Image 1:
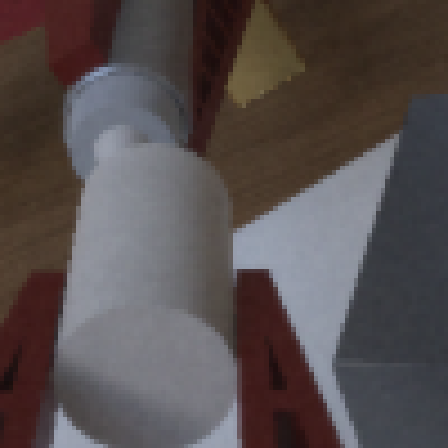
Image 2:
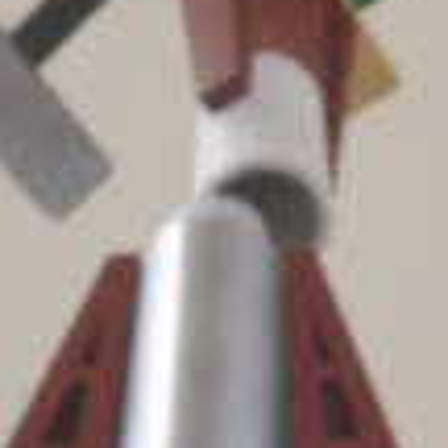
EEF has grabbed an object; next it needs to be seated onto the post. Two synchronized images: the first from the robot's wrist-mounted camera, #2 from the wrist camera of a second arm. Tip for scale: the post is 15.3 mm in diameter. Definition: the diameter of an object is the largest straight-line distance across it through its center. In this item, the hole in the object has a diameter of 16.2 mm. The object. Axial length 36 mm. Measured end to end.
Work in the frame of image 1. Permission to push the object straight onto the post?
Not yet. Shift the object 4.8 mm left and 4.3 mm toward the camera. Then slide it straight on.
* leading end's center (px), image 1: (155, 209)
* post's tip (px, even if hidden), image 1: (120, 171)
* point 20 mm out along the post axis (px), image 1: (111, 253)
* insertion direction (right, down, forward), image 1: [0.01, -0.50, 0.87]
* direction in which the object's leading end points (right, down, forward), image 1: [0.01, -0.50, 0.87]
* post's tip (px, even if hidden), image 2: (216, 221)
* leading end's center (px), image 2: (262, 221)
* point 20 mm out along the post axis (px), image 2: (219, 152)
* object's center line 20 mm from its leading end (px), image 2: (261, 154)
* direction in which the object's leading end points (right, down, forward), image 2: [0.01, 0.50, -0.87]
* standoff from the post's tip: 1.6 mm
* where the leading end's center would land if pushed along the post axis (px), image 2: (263, 227)
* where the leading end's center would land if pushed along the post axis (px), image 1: (155, 203)
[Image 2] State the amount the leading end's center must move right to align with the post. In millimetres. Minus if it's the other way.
-6.4
